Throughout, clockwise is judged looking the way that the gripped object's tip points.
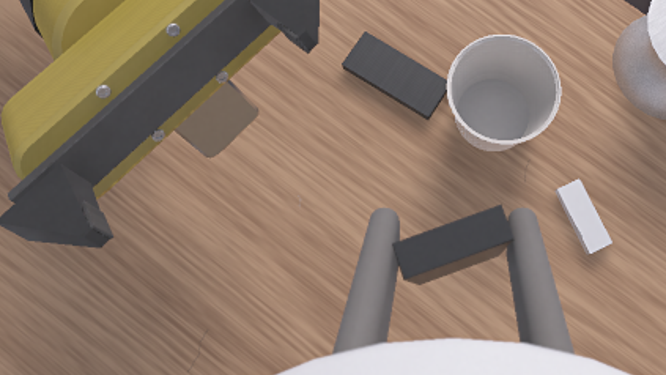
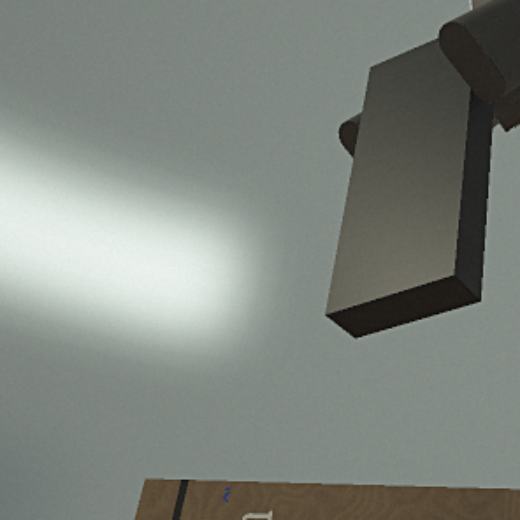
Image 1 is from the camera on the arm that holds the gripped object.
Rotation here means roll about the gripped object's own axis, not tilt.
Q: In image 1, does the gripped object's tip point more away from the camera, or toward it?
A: Away
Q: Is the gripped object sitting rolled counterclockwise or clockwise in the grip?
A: Counterclockwise
